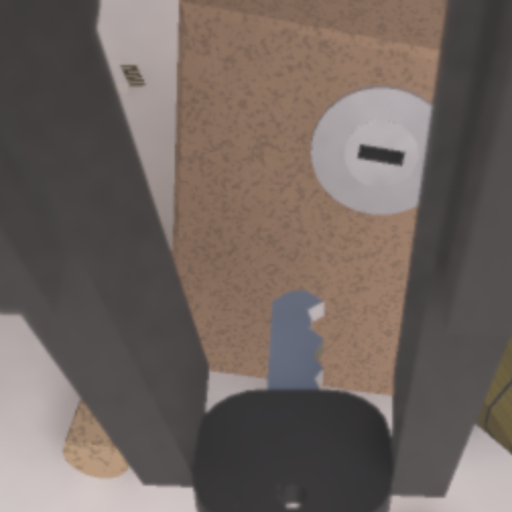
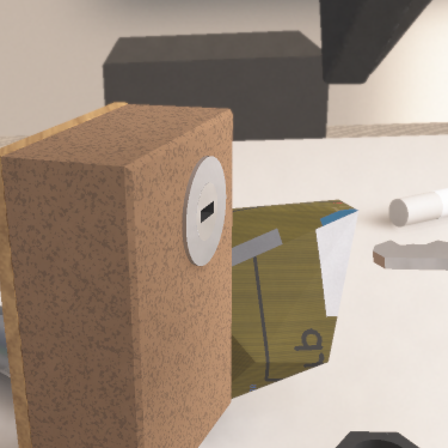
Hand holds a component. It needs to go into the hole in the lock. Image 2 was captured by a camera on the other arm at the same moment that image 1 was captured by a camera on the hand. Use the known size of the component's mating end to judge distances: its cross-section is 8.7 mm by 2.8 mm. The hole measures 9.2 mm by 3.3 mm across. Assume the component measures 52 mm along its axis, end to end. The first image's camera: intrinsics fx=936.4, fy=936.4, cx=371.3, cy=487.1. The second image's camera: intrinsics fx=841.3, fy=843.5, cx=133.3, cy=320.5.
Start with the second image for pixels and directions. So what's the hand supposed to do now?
Swing the component's back end 6° down in the image, pivoting on its tip. Roll it 8° clockwise, as seen from its back end. Shift the component 5.6 mm up in the image and 12.5 mm away from the camera. Then push it straight in.
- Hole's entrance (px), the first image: (381, 155)
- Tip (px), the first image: (299, 297)
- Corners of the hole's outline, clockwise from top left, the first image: (359, 143), (405, 151), (402, 166), (356, 158)
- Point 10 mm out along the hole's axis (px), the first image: (381, 184)
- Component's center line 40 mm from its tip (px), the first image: (294, 467)
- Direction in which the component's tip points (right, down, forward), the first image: [-0.03, -0.73, 0.69]
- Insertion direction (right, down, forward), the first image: [0.01, -0.78, 0.62]
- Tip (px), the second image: (374, 253)
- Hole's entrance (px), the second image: (207, 211)
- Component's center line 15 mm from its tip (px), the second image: (446, 254)
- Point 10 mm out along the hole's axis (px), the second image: (244, 215)
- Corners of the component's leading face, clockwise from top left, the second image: (374, 245), (375, 256), (373, 262), (372, 250)
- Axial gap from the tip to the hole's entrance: 44.5 mm
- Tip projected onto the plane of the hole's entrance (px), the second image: (186, 232)
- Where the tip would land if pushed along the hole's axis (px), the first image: (311, 148)
